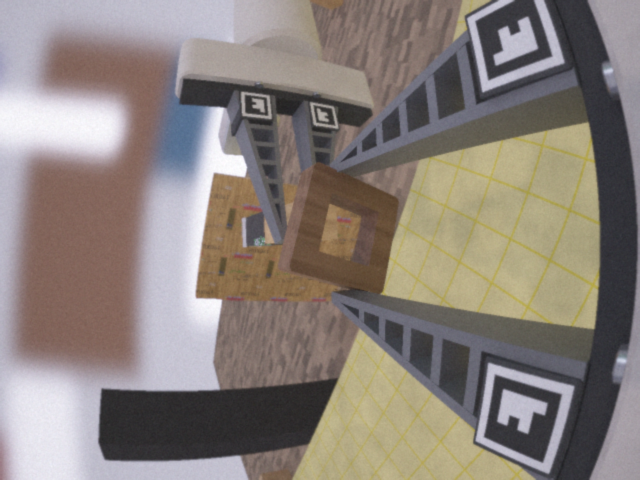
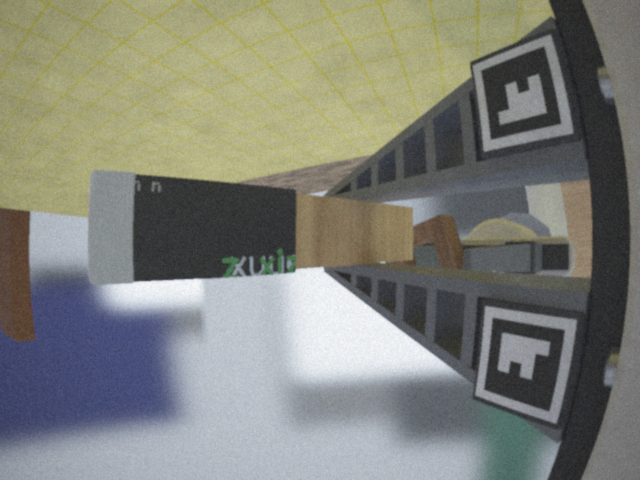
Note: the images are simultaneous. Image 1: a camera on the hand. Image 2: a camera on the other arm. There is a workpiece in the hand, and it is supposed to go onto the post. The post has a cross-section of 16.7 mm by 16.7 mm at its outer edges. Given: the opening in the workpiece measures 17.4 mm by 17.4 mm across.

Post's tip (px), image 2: [392, 233]
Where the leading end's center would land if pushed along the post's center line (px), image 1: [295, 237]
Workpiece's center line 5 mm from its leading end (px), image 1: [342, 231]
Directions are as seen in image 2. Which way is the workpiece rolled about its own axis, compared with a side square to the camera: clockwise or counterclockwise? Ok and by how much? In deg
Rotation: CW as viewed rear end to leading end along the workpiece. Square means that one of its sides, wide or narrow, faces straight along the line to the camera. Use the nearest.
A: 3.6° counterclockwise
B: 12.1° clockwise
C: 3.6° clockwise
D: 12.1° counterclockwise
B
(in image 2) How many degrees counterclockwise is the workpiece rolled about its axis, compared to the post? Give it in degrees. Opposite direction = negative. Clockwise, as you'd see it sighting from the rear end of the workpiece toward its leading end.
-18.2
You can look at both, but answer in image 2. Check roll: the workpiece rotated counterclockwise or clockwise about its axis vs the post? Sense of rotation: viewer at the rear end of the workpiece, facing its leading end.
Clockwise
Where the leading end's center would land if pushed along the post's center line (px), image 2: [375, 267]
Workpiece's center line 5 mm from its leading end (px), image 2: [427, 262]
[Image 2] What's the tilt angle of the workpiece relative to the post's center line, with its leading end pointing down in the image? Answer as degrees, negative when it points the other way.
-1.2
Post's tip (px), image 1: [319, 219]
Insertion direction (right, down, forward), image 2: [-0.75, -0.02, -0.66]
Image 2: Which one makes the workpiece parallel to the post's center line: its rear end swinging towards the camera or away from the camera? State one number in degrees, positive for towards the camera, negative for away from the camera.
-2.0
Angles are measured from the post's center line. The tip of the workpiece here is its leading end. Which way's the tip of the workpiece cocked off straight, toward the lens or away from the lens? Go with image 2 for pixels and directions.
Away
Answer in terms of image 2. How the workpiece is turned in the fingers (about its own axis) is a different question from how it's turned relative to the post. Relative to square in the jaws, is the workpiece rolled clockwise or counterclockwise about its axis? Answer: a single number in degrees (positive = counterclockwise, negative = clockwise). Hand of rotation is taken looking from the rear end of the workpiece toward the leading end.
-17.2
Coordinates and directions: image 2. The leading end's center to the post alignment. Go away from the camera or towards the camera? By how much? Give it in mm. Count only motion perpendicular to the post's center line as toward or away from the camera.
Towards, 8 mm
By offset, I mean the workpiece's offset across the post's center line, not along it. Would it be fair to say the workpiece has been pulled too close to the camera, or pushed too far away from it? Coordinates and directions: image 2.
pushed
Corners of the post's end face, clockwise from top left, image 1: [301, 199], [335, 200], [337, 239], [302, 240]
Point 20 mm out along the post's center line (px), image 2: [423, 234]
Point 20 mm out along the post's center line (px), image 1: [346, 214]
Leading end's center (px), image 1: [334, 233]
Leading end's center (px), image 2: [420, 262]
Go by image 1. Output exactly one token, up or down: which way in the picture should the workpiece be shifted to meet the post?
up
